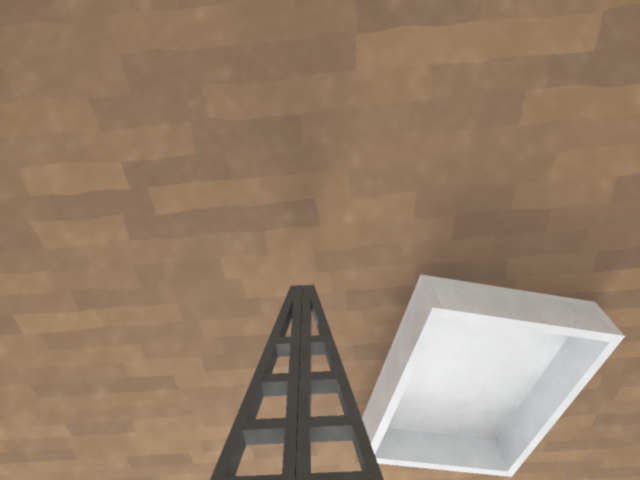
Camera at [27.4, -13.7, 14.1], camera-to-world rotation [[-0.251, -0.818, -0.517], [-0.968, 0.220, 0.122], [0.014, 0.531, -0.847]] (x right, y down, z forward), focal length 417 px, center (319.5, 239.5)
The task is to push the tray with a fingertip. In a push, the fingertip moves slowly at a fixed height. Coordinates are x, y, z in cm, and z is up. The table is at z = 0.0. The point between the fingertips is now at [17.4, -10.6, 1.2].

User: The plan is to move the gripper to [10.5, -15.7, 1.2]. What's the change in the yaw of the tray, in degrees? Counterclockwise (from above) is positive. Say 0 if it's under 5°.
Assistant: 0

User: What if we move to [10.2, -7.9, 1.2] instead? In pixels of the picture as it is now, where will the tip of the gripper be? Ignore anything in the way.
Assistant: [290, 412]

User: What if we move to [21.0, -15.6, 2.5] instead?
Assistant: [427, 196]
